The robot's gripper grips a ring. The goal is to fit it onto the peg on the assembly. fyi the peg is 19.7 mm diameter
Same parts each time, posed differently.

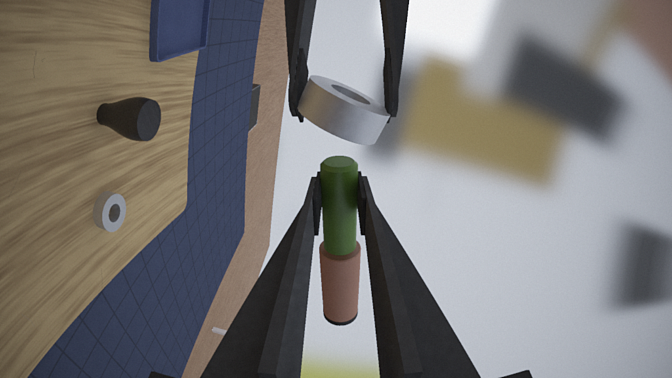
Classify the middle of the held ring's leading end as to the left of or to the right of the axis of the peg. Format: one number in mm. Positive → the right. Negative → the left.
-0.7
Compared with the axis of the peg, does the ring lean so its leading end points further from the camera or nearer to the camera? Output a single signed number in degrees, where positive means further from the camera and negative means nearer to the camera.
3
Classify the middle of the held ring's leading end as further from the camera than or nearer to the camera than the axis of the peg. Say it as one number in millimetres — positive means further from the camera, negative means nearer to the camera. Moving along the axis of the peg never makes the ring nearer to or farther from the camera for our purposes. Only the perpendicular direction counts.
-1.6
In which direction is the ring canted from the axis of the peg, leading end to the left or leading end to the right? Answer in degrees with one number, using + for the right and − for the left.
-26

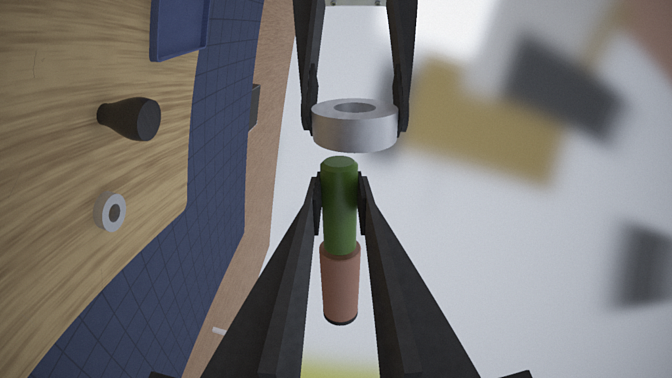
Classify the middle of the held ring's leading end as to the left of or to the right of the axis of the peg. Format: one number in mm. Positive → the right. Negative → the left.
8.0
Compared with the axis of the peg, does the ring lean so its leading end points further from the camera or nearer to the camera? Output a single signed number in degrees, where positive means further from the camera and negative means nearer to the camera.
2
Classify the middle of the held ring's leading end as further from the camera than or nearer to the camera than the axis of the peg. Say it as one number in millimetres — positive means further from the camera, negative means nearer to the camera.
0.4
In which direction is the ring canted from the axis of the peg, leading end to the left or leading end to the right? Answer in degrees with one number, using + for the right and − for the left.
0

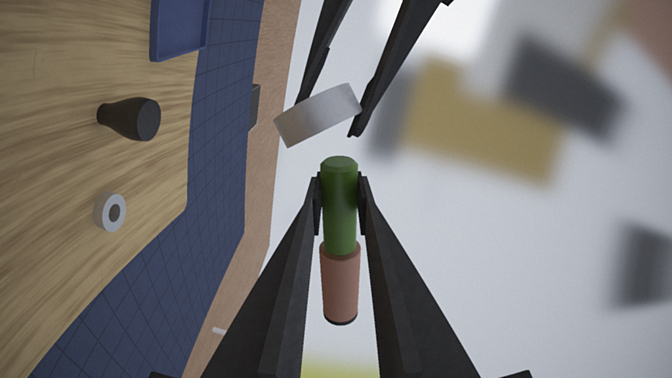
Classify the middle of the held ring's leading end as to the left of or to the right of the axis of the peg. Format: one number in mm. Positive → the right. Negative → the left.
-6.6
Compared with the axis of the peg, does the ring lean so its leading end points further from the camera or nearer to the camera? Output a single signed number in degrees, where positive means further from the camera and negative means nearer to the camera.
-15
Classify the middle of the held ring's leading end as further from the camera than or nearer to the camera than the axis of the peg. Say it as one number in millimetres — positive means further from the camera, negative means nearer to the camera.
0.1
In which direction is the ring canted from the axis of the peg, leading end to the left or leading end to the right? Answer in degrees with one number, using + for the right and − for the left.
25

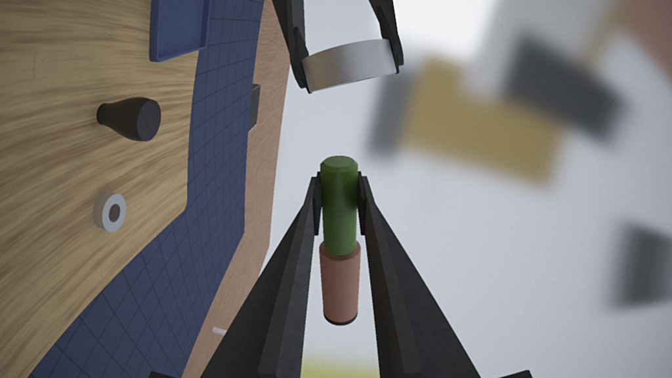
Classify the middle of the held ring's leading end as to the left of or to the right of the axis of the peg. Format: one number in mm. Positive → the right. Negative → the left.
7.1
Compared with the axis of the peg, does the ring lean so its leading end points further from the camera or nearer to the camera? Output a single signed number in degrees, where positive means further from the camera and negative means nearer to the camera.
-8
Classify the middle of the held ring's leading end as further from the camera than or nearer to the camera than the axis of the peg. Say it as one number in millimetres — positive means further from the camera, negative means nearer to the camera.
0.0
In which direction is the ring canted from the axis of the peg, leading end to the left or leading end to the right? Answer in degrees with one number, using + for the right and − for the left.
13

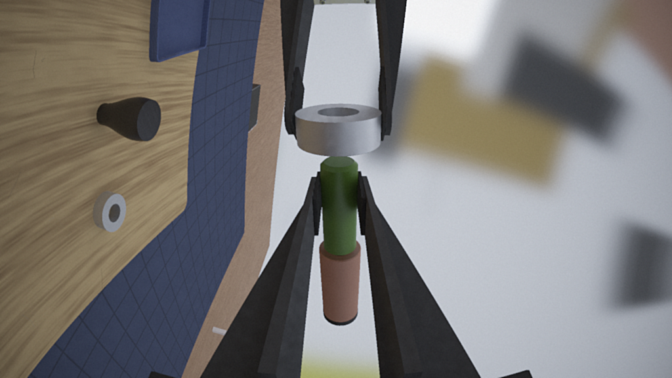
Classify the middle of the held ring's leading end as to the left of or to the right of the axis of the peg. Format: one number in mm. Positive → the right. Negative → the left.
0.0
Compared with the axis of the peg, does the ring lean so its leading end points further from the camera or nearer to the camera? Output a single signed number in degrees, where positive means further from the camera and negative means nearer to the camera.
0
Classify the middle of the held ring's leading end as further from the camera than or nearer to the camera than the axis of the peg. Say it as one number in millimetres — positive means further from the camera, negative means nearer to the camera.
0.0
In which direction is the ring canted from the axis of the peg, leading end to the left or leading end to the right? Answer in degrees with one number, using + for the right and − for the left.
0

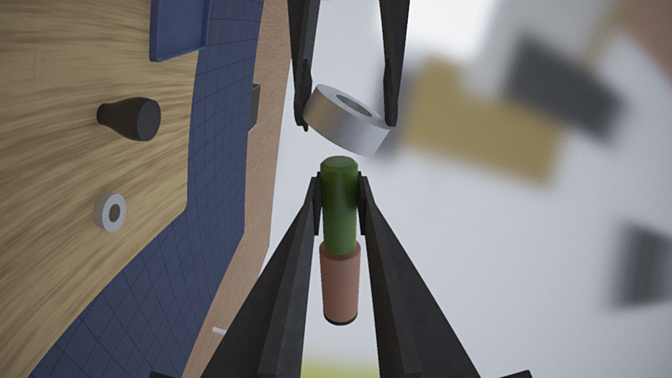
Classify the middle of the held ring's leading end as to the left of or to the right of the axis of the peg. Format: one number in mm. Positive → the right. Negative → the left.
0.2
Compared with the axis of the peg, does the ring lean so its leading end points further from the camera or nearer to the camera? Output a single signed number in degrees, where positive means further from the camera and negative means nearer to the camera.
2
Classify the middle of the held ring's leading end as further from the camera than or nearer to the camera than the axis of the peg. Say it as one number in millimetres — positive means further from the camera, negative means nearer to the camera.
1.8
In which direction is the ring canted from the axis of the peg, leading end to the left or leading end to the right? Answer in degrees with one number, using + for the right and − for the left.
-30

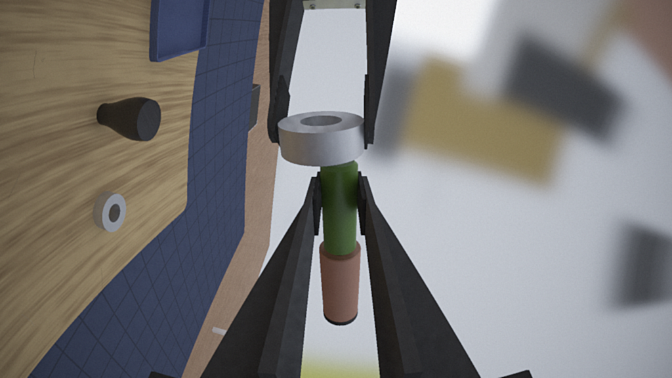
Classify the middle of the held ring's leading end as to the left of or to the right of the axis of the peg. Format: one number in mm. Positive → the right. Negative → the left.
-8.2
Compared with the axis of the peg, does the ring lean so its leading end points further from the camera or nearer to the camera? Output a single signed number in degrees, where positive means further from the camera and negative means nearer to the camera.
0
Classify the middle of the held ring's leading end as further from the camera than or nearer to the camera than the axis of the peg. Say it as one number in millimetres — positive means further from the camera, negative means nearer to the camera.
-1.2
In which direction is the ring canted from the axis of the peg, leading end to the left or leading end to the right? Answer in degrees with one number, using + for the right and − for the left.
1

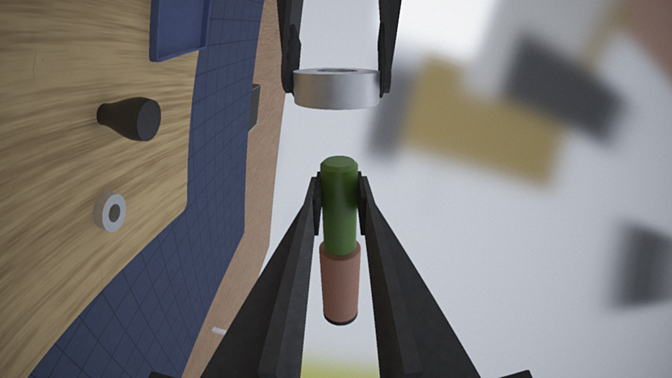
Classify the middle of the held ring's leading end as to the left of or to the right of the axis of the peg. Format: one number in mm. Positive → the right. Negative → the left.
-0.7
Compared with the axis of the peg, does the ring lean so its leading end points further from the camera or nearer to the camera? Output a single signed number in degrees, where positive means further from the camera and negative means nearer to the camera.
0
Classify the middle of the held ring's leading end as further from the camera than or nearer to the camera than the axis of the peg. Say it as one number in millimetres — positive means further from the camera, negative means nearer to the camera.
4.2
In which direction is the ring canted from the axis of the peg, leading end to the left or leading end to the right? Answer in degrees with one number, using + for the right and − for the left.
-1
